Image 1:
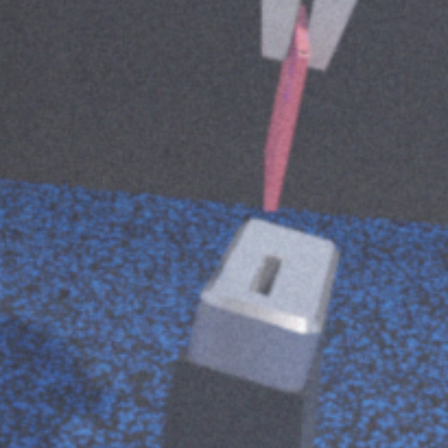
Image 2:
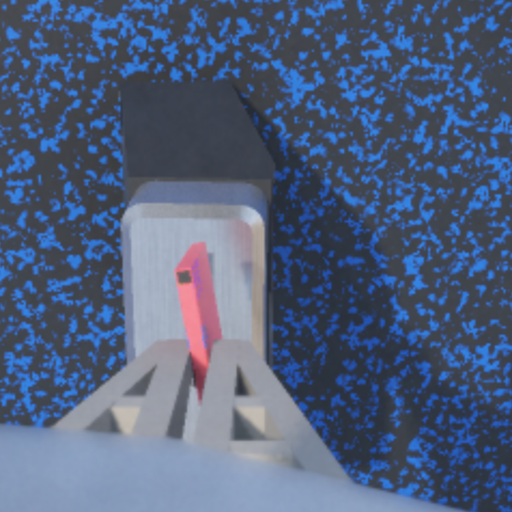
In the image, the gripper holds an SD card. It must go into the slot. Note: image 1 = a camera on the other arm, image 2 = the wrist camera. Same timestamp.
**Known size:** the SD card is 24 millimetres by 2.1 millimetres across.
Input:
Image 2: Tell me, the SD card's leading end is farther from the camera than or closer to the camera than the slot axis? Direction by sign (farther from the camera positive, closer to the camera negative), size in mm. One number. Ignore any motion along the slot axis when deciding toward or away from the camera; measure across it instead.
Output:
-11.7

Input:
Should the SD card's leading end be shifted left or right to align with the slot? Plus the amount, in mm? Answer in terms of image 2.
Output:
Left, 1.6 mm

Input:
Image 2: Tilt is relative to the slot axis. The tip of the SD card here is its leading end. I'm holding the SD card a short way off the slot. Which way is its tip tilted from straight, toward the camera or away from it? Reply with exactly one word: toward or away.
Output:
away

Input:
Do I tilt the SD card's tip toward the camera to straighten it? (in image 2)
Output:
Yes.

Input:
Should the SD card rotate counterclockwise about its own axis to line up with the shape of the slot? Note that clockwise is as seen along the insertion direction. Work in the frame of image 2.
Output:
No

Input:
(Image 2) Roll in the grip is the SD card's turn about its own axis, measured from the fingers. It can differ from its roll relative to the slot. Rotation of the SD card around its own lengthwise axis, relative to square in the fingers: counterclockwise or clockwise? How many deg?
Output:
Counterclockwise, 10°

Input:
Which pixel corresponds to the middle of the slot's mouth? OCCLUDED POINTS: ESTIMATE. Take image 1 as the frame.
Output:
(267, 273)

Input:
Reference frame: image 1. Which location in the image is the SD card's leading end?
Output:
(270, 180)

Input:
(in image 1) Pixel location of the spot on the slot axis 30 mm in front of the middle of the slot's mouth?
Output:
(305, 141)

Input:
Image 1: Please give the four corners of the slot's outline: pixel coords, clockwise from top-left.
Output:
(266, 253), (283, 257), (268, 295), (250, 290)

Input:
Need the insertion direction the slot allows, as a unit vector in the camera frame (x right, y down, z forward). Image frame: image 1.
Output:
[-0.24, 0.91, 0.34]

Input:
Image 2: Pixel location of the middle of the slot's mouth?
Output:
(201, 323)

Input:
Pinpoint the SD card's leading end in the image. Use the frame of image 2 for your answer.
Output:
(212, 319)

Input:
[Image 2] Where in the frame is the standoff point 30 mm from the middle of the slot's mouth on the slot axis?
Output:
(182, 404)

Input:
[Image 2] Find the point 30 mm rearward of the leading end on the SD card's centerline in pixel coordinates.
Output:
(200, 359)

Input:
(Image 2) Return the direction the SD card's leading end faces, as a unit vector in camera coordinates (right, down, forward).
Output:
[0.00, -0.13, 0.99]

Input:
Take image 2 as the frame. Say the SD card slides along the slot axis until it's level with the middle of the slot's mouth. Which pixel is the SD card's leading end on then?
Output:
(224, 265)

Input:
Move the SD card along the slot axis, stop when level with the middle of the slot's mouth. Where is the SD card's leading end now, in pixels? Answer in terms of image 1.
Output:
(241, 284)
